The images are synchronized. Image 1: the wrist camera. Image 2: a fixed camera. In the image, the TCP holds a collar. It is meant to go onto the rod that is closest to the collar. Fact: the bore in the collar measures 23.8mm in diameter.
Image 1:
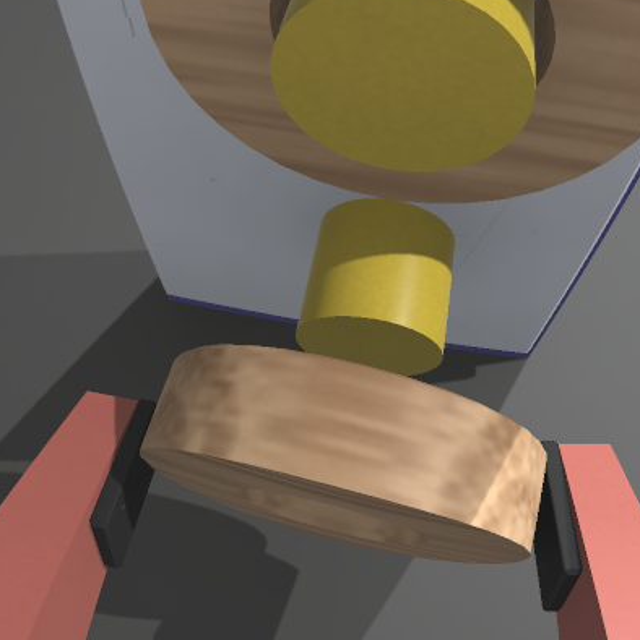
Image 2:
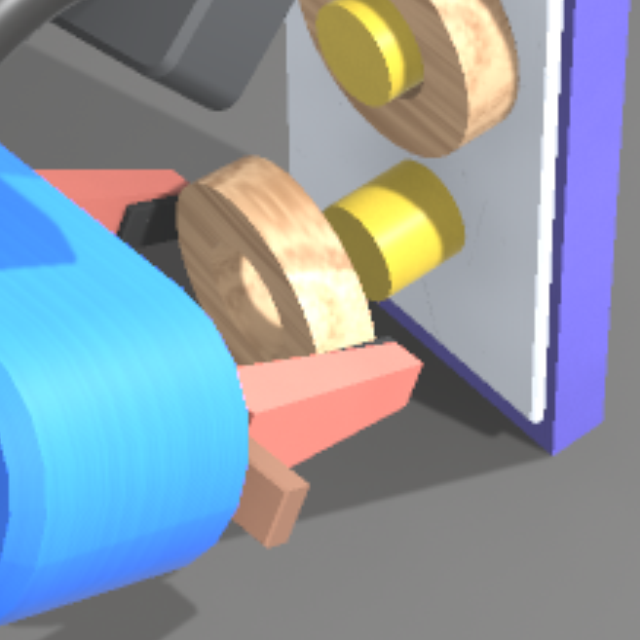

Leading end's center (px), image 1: [355, 428]
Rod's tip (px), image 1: [368, 349]
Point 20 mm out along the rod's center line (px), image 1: [345, 489]
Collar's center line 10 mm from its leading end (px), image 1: [335, 503]
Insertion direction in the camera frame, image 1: [0.14, -0.78, 0.62]
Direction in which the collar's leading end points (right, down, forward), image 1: [0.23, -0.76, 0.60]
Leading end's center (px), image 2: [302, 271]
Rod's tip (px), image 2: [355, 253]
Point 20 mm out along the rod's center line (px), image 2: [272, 306]
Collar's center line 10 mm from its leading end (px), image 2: [256, 295]
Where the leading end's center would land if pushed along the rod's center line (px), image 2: [355, 238]
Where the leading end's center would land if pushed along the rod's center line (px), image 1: [370, 337]

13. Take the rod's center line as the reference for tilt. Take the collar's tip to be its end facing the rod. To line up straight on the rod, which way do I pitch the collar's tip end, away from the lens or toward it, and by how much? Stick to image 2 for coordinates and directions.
Away from the lens, 4°

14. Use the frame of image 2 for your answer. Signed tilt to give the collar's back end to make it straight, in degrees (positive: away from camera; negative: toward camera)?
-4°

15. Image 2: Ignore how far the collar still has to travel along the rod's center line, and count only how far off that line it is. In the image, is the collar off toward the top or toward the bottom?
Top

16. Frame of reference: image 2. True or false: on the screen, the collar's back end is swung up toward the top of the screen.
True

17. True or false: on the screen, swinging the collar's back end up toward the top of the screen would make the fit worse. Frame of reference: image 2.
True

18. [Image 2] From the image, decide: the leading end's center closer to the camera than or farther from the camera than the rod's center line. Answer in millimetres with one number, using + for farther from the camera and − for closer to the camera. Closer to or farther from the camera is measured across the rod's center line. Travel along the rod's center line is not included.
-4

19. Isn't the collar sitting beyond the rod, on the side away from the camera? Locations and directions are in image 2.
No

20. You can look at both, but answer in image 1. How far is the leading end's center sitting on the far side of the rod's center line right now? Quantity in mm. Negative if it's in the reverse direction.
-4
